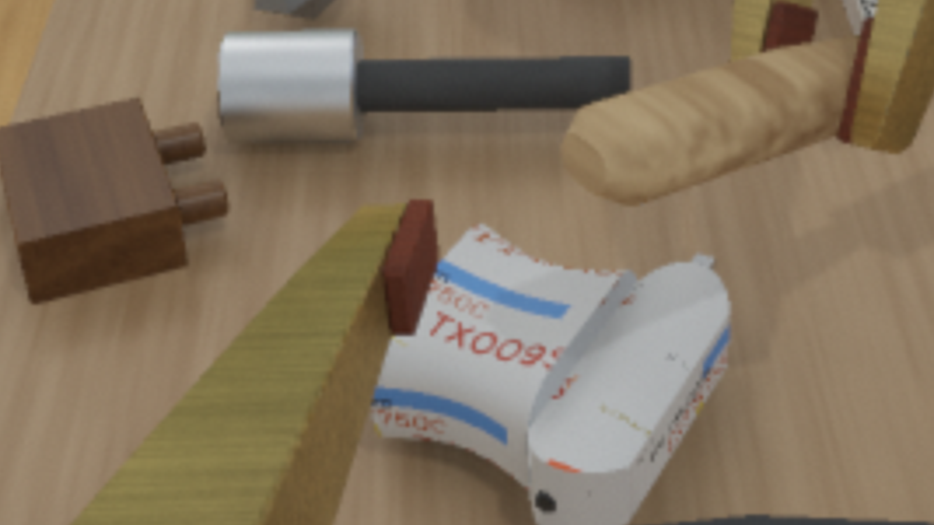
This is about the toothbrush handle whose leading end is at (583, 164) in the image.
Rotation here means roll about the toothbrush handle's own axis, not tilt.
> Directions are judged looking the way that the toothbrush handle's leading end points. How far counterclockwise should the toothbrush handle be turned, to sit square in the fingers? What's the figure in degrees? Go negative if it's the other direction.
-17

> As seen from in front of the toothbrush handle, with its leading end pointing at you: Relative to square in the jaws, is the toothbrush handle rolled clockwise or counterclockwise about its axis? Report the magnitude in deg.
Clockwise, 17 degrees

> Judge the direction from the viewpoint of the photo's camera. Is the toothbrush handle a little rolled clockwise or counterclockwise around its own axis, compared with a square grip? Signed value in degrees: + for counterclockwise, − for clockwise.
-17

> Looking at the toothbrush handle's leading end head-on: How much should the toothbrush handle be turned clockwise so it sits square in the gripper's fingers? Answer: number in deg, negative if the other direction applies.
-17
